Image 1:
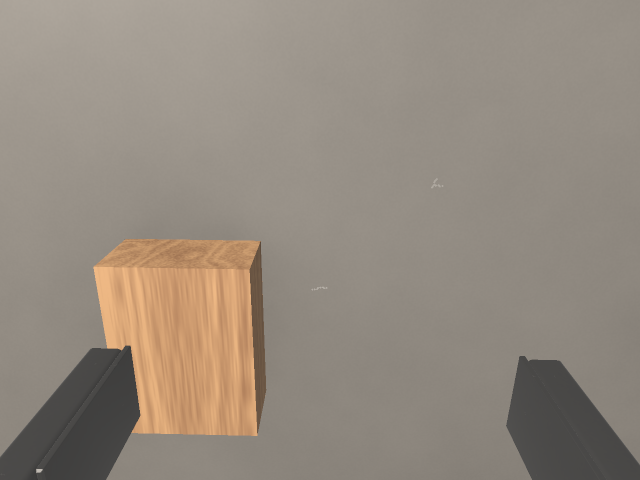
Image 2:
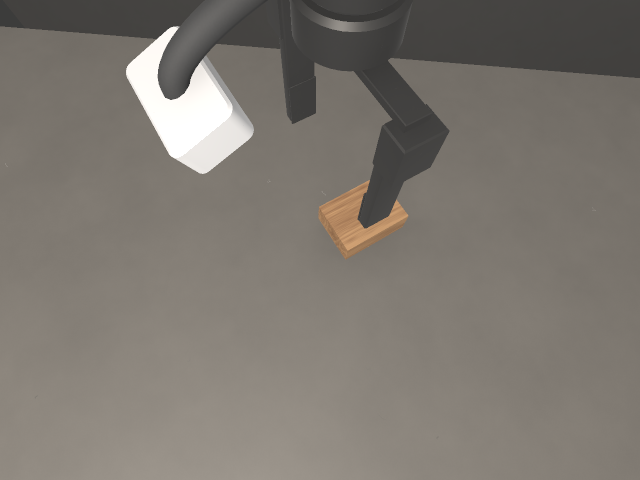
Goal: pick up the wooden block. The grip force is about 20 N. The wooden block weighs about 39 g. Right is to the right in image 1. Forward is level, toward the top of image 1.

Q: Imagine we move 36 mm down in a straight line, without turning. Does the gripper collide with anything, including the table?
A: Yes
